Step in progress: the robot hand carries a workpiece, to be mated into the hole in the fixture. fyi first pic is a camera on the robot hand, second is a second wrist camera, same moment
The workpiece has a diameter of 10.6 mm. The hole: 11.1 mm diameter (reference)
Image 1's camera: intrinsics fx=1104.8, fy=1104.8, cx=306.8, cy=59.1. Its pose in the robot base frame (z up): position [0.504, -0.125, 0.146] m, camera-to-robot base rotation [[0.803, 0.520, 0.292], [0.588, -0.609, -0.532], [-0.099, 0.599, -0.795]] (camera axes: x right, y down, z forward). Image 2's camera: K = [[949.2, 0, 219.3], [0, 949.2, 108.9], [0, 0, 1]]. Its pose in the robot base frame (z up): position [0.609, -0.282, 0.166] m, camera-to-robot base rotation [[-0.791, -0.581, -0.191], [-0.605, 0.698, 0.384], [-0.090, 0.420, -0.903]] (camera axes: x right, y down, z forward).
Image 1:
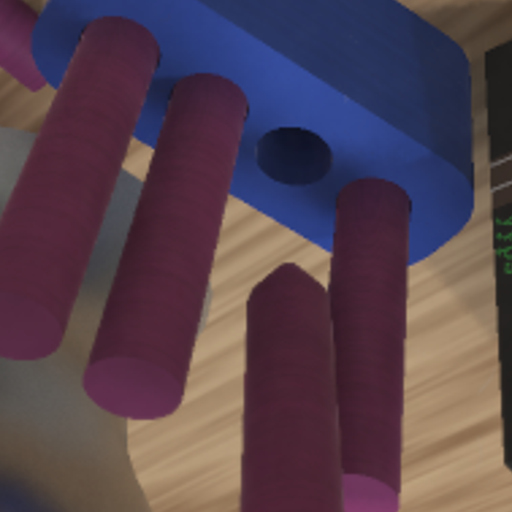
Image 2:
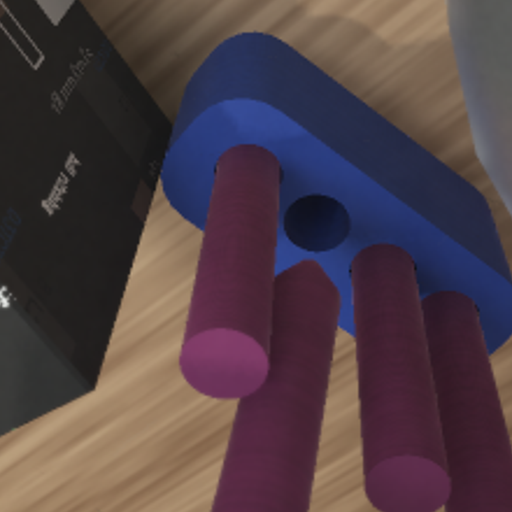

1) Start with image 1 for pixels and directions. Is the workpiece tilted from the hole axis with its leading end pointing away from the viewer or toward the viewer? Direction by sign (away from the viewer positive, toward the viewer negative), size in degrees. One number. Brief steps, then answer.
Leading end at [288, 272]
30 mm back along its center line: [291, 457]
If it were straight, that would be at [257, 479]
The difference has a component of 23.5 px toward the viewer
At about 5.3 px/mm, that's 23.5 / 5.3 = 4.4 mm
Its tail end leans asin(4.4 / 30) = 8° that way, so its leading end points away from the viewer
Final answer: 8
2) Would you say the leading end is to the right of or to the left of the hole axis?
right
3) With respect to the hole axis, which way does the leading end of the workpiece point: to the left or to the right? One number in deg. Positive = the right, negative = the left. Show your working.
Leading end at [288, 272]
30 mm back along its center line: [291, 457]
If it were straight, that would be at [257, 479]
The difference has a component of 29.5 px to the right
At about 9.29 px/mm, that's 29.5 / 9.29 = 3.2 mm
Its tail end leans asin(3.2 / 30) = 6° that way, so its leading end points to the left
Final answer: -6
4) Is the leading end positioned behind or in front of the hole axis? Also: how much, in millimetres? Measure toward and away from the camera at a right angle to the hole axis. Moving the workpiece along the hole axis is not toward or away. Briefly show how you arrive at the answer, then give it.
Image 1: leading end at [288, 272], hole at [293, 156]
Image 2: leading end at [309, 267], hole at [316, 223]
Let g be the gap along the axis, d the offset away from image 1's camera, and s the offset to the right in image 1
s ≈ 1.7 mm
In image 1 it looks 14.9 mm out along the axis: 0.67 g + 0.74 d - 0.01 s = 14.9
In image 2 it looks 6.4 mm out along the axis: 0.52 g - 0.84 d - 0.16 s = 6.4
Solving: g = 18.4 mm, d = 3.5 mm
Final answer: behind, 3.5 mm
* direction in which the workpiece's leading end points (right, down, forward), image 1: [-0.03, -0.49, 0.87]
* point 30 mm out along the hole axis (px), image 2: [317, 339]
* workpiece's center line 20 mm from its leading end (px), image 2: [288, 370]
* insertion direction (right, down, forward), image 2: [0.09, -0.42, 0.90]
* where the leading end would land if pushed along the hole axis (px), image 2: [310, 204]
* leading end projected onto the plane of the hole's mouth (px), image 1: [302, 176]
